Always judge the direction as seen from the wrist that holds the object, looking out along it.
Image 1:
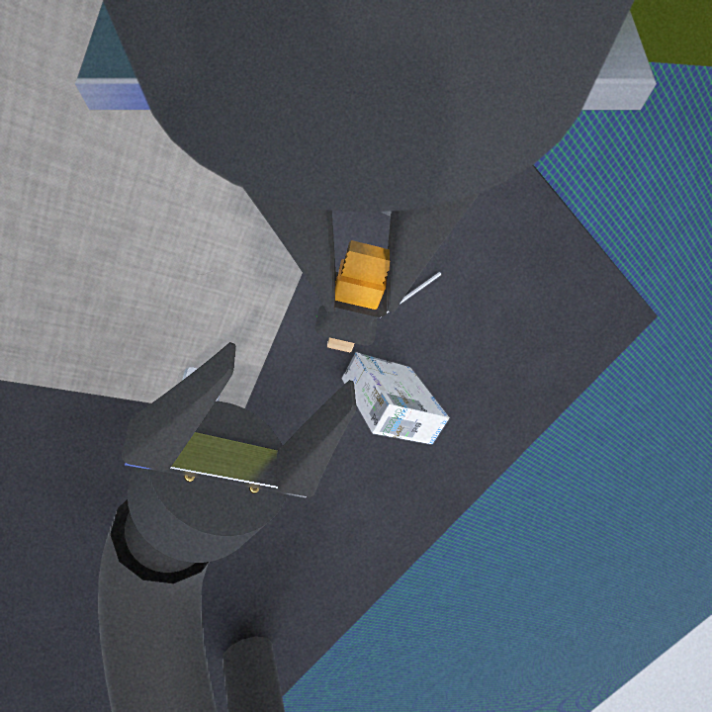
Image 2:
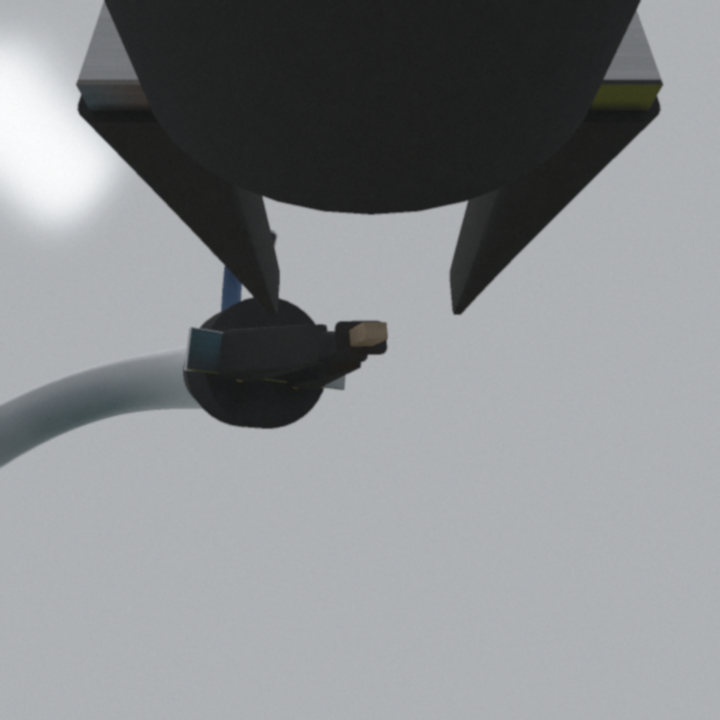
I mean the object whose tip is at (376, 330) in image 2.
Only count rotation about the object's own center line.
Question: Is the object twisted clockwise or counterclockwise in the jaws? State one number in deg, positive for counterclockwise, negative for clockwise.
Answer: -9
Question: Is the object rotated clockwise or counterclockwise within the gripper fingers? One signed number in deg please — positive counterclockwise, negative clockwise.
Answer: -9
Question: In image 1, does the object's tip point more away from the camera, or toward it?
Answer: Away
